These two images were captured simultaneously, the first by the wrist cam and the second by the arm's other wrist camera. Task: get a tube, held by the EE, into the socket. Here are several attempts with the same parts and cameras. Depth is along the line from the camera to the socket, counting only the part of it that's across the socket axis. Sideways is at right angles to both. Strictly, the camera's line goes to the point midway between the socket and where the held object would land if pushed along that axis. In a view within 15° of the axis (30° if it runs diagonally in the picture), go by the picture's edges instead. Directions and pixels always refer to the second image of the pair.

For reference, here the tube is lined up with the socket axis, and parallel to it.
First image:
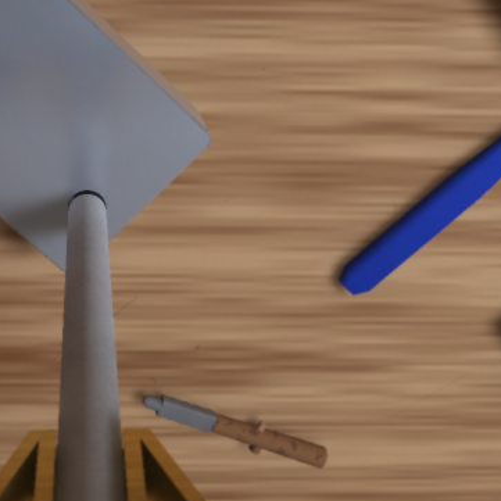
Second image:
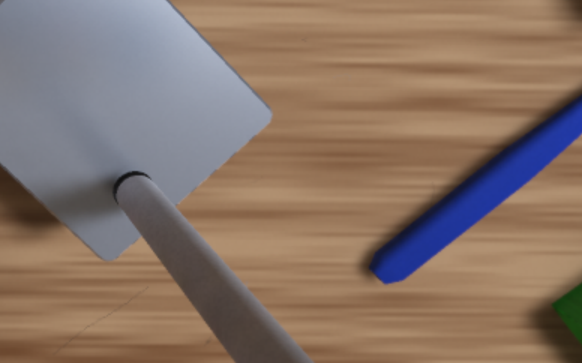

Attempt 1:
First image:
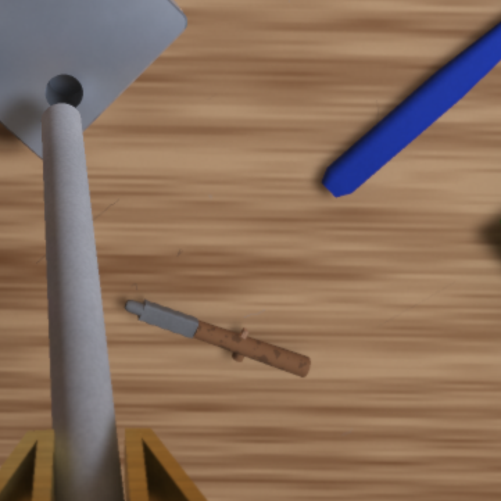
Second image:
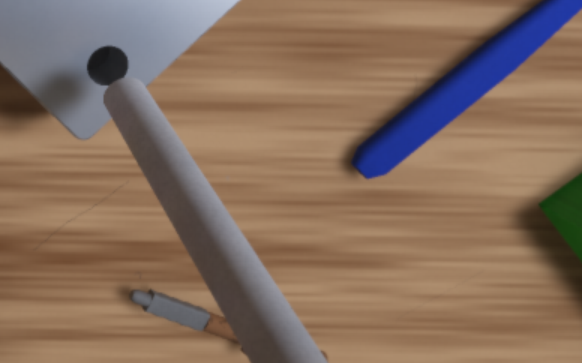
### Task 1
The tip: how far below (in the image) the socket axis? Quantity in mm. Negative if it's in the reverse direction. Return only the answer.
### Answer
2.9
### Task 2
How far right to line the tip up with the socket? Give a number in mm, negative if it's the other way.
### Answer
0.1
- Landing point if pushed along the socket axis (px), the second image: (106,78)

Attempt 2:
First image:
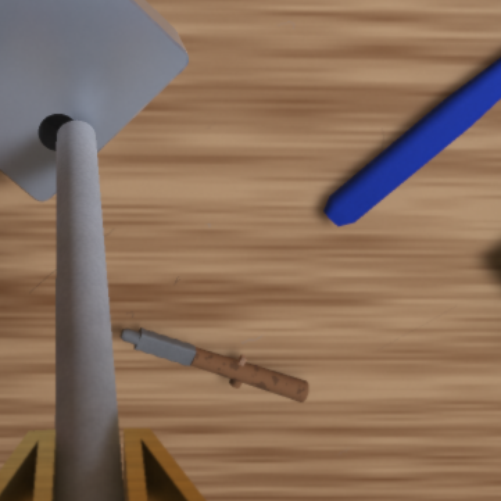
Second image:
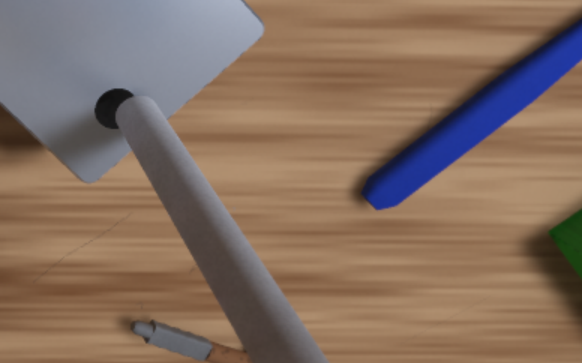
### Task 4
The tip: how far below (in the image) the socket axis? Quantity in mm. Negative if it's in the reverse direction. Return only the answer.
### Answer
0.9
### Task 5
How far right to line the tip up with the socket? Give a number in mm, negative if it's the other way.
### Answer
-4.2
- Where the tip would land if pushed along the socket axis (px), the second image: (135,112)

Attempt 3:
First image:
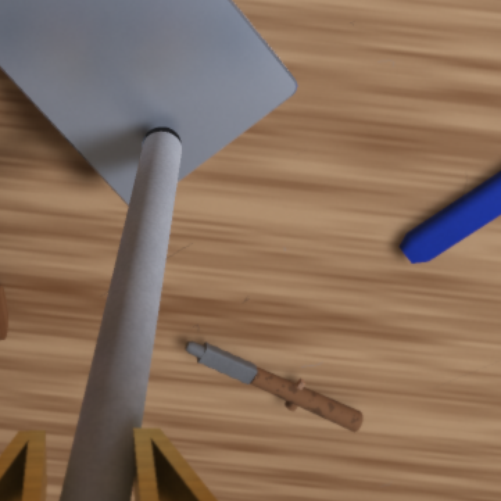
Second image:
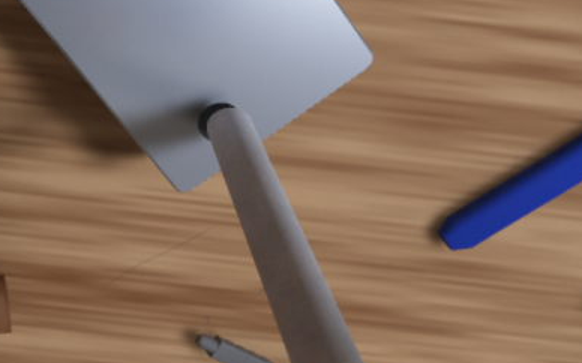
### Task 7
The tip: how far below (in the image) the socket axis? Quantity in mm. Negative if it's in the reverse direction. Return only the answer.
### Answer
-1.3
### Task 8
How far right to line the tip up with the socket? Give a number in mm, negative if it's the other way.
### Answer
0.2
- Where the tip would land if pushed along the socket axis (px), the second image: (219,116)

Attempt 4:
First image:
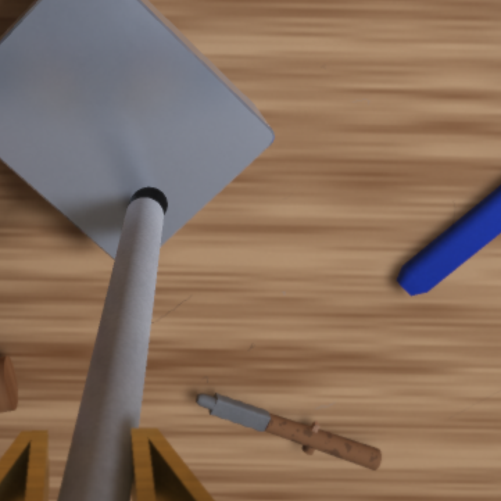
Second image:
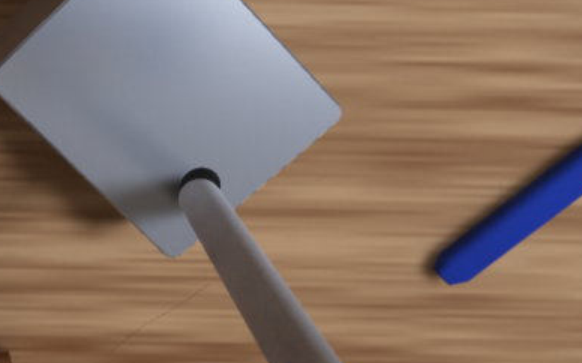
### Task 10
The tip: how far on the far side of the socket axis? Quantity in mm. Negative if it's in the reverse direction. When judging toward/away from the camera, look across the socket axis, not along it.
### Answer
0.2
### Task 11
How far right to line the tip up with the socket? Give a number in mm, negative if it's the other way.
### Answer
1.8
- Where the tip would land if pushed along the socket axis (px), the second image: (194,192)

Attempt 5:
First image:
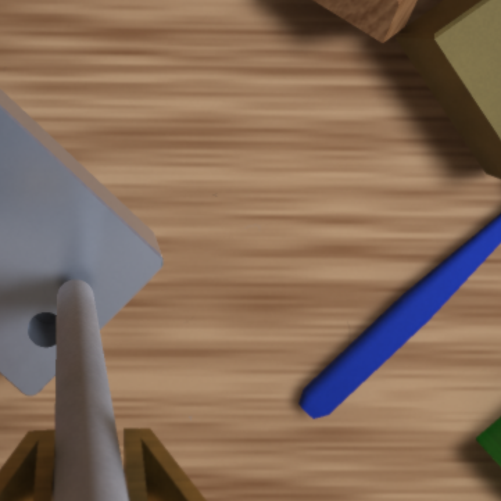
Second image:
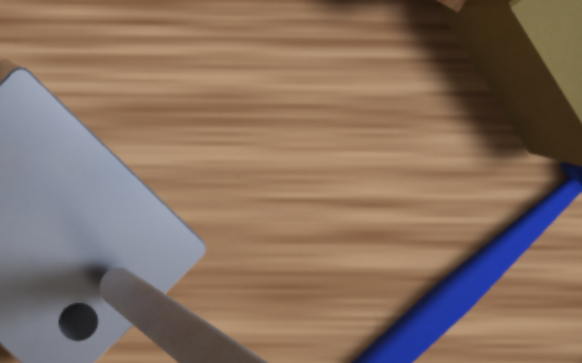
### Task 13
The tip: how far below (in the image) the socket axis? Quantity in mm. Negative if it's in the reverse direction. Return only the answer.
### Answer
-10.6
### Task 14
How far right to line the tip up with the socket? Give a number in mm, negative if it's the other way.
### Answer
-7.7
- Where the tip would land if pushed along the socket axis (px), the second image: (111,278)
